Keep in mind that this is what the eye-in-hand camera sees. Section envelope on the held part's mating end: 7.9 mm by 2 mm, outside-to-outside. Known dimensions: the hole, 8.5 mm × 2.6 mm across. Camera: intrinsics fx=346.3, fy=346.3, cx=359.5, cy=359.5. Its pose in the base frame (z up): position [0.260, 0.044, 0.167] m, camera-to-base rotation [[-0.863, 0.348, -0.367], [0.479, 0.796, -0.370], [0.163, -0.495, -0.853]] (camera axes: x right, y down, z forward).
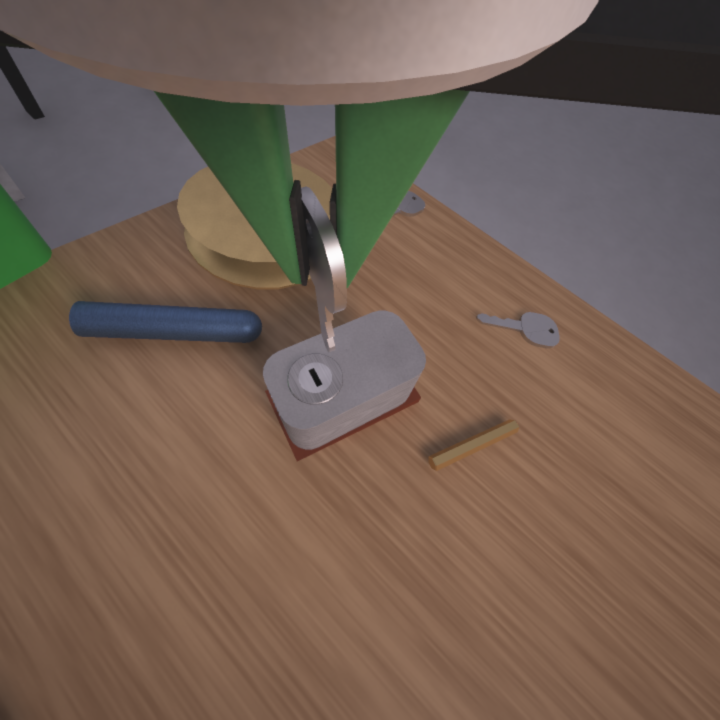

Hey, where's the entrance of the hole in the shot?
(315, 377)
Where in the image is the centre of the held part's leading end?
(329, 348)
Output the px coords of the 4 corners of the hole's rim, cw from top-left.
(308, 370), (313, 367), (322, 384), (316, 387)
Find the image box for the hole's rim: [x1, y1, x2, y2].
[308, 367, 322, 387]
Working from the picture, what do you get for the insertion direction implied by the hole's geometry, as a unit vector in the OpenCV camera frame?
[-0.07, 0.46, 0.89]
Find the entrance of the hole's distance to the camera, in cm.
14.5 cm
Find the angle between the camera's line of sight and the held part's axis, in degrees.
31°
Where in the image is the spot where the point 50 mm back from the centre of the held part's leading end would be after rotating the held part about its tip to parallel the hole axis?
(328, 234)
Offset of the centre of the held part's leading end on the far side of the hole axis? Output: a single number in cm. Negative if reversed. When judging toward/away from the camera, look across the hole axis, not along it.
-0.2
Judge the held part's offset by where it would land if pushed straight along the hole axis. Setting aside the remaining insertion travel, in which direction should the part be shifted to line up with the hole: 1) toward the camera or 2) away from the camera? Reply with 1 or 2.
2
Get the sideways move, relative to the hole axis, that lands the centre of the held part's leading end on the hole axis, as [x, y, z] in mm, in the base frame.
[4.5, -4.2, -0.5]
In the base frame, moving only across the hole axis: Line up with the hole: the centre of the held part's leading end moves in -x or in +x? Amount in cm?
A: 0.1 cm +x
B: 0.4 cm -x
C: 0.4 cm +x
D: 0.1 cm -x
C
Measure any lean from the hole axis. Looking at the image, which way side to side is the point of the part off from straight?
Right
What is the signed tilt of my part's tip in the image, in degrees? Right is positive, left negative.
3°
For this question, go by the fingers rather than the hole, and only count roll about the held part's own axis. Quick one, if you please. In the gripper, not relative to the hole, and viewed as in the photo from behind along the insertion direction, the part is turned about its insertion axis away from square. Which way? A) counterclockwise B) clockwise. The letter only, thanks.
A
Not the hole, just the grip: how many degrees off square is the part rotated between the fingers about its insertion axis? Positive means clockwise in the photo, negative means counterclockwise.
-29°
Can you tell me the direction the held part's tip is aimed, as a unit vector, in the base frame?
[-0.14, 0.05, -0.99]
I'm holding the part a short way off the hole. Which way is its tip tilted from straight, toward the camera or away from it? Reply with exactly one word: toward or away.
toward
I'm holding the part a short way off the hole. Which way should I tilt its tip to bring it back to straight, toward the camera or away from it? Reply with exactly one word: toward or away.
away
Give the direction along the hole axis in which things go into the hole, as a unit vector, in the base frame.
[-0.10, 0.00, -0.99]
